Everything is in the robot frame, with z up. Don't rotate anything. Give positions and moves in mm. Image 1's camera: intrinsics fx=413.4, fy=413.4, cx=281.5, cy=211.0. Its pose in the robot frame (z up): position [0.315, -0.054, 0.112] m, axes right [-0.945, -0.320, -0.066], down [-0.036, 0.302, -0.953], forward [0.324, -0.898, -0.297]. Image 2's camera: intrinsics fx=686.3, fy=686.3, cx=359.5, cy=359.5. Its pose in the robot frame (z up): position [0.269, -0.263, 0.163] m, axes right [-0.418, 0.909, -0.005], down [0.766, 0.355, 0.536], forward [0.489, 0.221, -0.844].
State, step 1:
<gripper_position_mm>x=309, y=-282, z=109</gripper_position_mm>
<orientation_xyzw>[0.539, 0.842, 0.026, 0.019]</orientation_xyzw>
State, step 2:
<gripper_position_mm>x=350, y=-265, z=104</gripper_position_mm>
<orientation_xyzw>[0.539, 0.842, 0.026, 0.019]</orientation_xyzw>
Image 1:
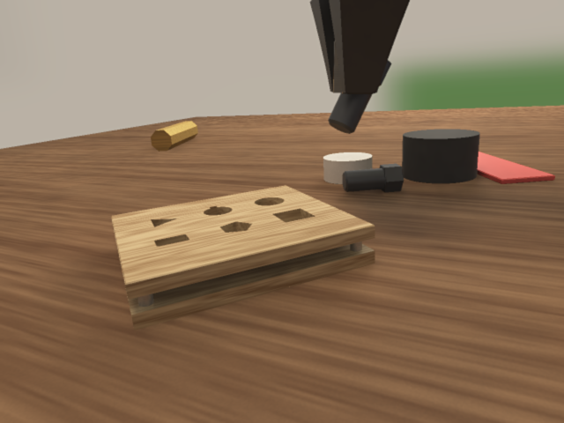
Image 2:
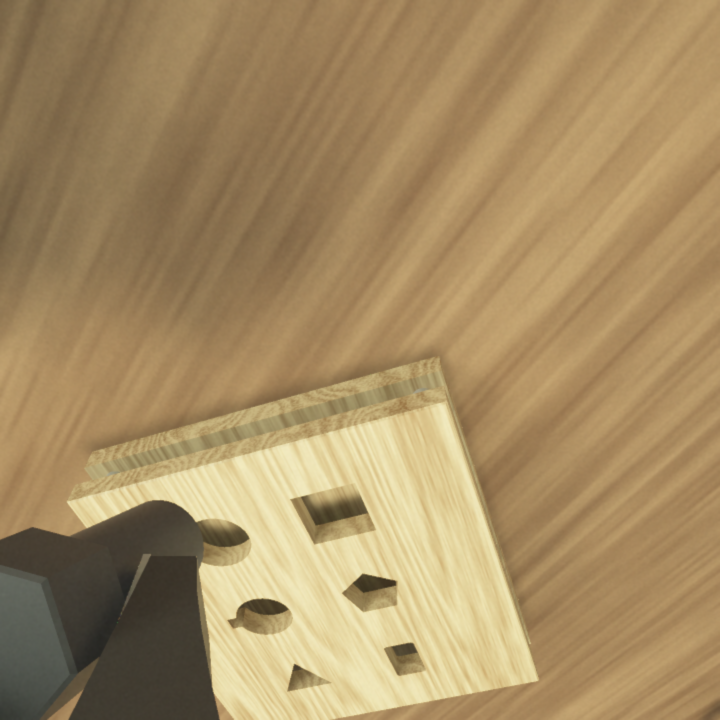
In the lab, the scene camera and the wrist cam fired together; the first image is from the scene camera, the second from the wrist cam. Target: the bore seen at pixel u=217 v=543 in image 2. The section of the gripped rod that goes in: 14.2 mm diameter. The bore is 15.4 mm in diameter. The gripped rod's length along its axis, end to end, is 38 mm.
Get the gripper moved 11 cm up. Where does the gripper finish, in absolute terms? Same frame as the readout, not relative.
x=350, y=-265, z=214
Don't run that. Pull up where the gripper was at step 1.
x=309, y=-282, z=109
